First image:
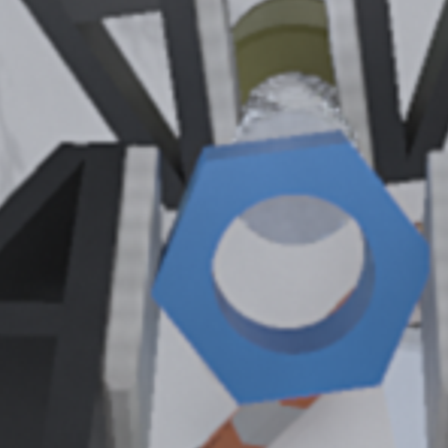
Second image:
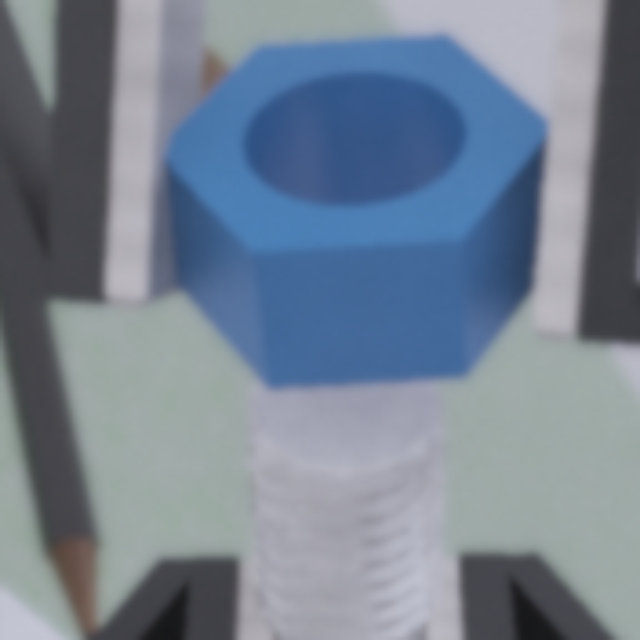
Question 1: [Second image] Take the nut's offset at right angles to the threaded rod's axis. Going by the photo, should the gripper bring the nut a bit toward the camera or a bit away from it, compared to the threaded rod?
A bit toward the camera, 4 mm.

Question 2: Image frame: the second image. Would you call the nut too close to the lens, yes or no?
No

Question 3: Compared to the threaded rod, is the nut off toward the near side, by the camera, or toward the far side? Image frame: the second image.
Toward the far side, 4 mm.

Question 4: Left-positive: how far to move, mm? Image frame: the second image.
1 mm

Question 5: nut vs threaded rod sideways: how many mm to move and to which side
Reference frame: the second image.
1 mm, left

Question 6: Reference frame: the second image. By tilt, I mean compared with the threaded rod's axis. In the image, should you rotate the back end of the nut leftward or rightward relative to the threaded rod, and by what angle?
Rightward, 3°
